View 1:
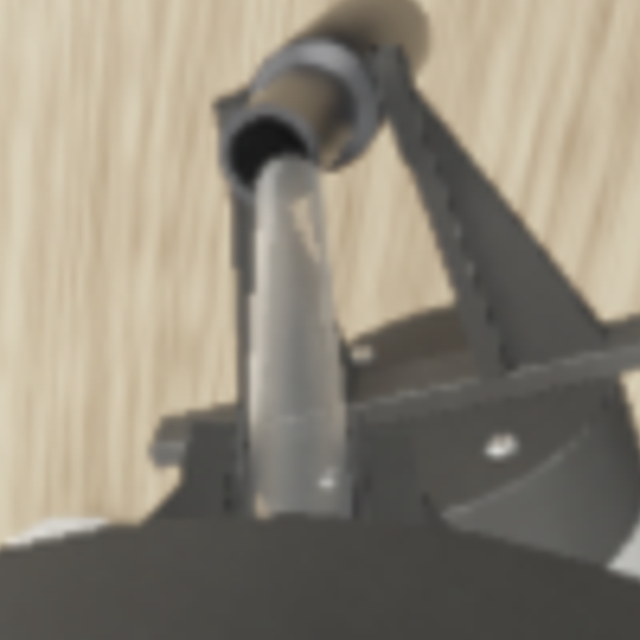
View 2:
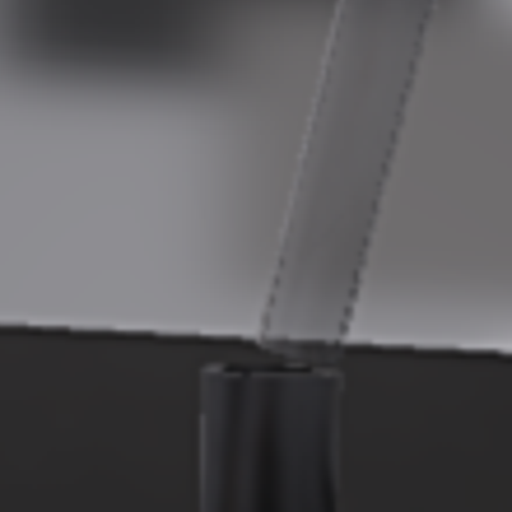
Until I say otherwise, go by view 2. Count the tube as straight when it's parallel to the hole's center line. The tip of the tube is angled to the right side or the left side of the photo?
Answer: It is angled to the left side.
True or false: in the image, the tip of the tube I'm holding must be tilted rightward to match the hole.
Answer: True
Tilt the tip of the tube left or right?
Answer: Right
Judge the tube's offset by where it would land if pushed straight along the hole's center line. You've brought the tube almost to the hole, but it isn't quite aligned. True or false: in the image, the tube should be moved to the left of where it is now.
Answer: True
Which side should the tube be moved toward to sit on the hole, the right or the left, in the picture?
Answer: left
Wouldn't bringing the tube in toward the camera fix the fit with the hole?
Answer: No
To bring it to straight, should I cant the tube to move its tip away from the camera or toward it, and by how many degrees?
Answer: Tip toward the camera, 5°
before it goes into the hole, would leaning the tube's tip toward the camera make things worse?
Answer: no
